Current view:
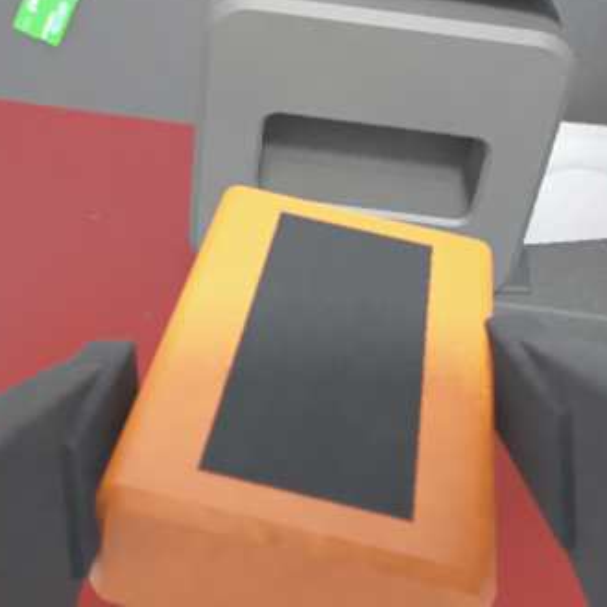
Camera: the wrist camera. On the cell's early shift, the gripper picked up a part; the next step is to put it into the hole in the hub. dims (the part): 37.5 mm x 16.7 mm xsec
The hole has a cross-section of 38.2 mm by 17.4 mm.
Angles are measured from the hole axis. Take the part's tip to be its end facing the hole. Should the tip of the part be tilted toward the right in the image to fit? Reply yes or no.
no

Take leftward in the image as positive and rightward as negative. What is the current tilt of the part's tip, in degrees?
-6°

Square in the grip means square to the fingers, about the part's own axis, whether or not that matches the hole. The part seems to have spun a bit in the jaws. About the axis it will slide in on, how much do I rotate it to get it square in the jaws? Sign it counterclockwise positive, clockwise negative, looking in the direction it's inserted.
13°

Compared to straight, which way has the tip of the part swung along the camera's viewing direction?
Away from the camera

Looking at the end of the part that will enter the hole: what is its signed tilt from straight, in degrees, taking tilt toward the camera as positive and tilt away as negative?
-4°

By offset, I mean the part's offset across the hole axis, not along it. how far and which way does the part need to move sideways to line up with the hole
3.1 mm right

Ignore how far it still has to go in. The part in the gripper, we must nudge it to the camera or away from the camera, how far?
Away from the camera, 7.5 mm.

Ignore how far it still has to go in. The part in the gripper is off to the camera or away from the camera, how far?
To the camera, 7.5 mm.

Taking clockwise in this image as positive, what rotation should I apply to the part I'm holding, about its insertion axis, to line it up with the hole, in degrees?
-2°

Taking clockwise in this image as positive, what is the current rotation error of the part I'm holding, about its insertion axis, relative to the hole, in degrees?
+2°
